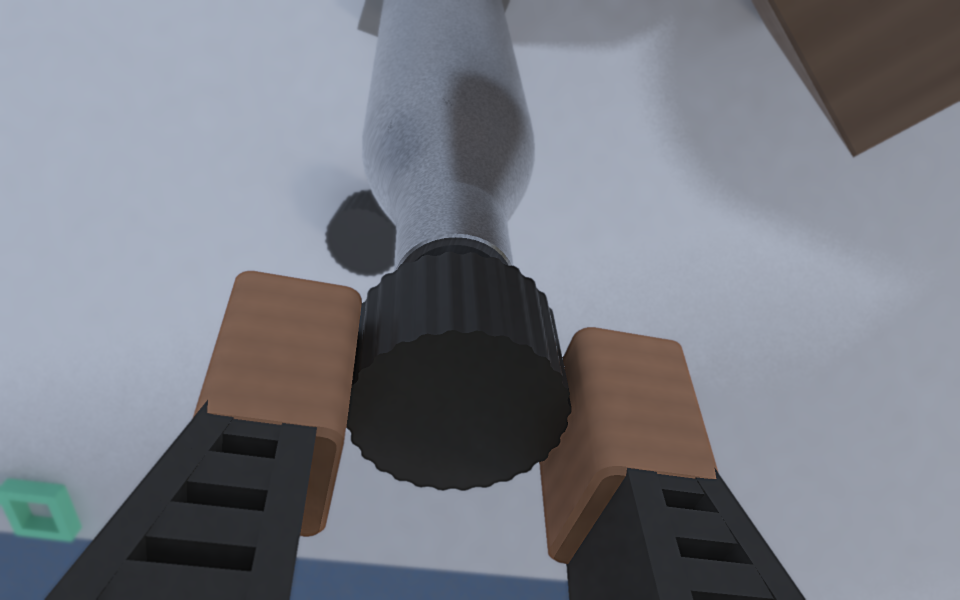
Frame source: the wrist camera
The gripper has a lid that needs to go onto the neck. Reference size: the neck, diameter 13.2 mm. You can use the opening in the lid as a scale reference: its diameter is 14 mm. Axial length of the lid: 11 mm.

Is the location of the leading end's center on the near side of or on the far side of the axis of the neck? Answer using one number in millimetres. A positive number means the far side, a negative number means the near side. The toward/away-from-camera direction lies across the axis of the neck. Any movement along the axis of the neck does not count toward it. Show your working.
Leading end at [455, 335], neck at [454, 287]
Gap along the axis ≈ 8.1 mm
Pushed straight on, it lands at [453, 287]
Its miss has a component of 0.2 px to the near side
Scale that way ≈ 7.51 px/mm
Offset = 0.2 / 7.51 = 0.0 mm
So: 0.0
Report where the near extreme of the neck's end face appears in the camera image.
[452, 235]
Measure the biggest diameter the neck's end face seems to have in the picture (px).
123
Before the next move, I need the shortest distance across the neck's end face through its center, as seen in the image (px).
99
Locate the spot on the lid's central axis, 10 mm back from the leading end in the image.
[458, 407]
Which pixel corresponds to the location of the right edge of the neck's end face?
[515, 284]
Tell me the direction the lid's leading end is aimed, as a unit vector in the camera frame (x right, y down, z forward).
[-0.05, -0.61, 0.79]
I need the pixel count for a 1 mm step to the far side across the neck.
7.5
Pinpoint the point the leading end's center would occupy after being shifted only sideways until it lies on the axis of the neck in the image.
[456, 335]
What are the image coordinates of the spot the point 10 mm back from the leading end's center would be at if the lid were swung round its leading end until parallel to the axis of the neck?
[458, 406]
